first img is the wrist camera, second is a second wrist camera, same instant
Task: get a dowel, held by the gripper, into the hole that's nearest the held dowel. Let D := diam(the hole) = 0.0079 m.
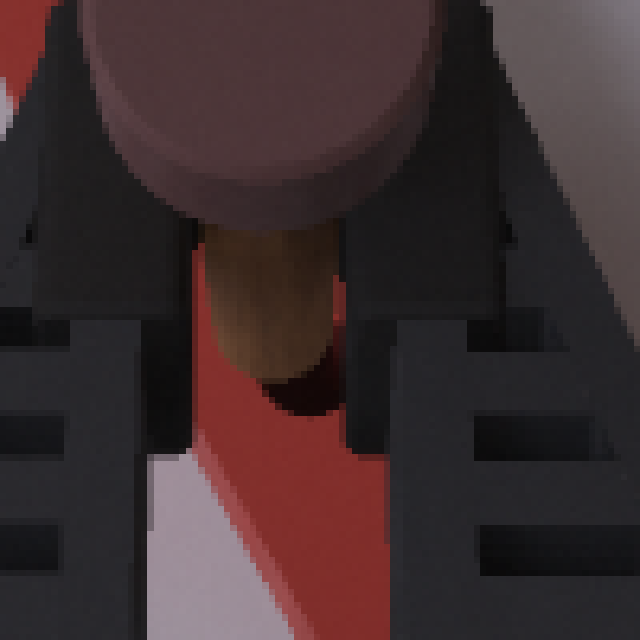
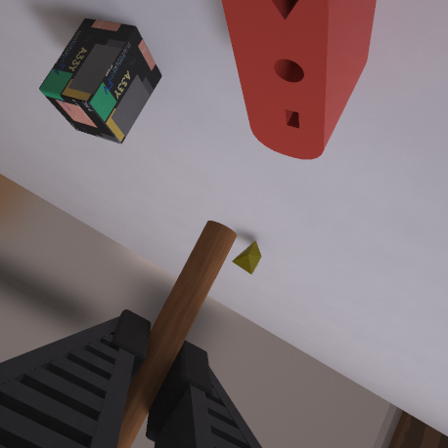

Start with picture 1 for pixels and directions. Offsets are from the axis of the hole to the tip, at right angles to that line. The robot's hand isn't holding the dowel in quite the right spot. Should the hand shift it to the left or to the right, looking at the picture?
It should shift it to the right.
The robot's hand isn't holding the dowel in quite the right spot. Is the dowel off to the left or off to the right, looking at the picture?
It's off to the left.
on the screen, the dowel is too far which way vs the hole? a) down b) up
a
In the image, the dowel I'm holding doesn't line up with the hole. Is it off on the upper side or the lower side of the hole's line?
lower
